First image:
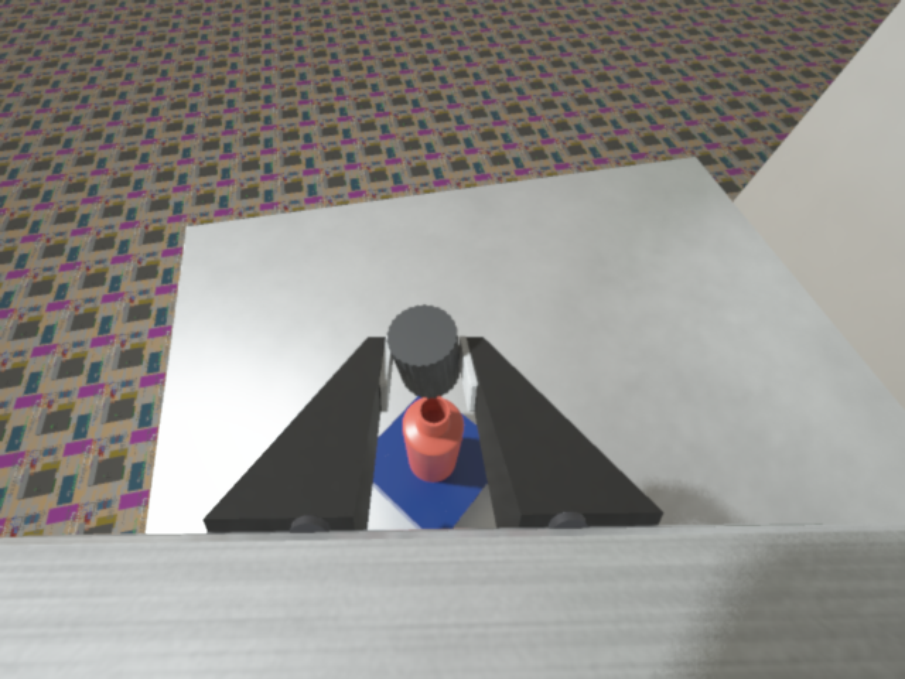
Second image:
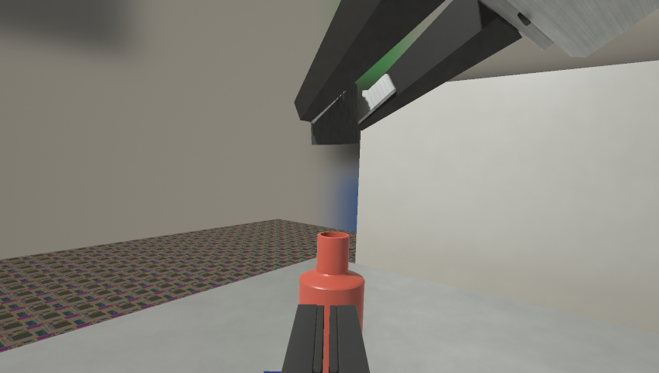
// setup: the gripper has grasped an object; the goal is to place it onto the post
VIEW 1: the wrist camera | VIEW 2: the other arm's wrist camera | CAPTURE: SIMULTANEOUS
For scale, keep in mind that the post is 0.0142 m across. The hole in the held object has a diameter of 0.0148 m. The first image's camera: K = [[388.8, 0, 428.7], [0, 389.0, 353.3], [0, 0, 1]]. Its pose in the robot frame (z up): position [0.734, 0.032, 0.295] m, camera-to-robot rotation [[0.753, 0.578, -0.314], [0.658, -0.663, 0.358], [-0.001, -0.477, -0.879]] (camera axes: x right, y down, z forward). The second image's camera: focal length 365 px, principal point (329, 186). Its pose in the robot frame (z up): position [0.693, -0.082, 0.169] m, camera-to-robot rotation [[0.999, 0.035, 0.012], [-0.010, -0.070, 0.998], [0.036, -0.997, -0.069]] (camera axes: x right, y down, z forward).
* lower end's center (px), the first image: (430, 370)
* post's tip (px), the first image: (433, 410)
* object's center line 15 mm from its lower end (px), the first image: (425, 349)
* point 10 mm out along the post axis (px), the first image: (434, 401)
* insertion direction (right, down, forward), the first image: [0.00, 0.48, 0.88]
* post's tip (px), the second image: (333, 234)
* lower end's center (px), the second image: (335, 143)
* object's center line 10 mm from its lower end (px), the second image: (334, 120)
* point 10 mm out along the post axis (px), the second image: (334, 212)
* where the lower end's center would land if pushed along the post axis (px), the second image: (331, 235)
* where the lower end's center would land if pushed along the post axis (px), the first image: (430, 411)
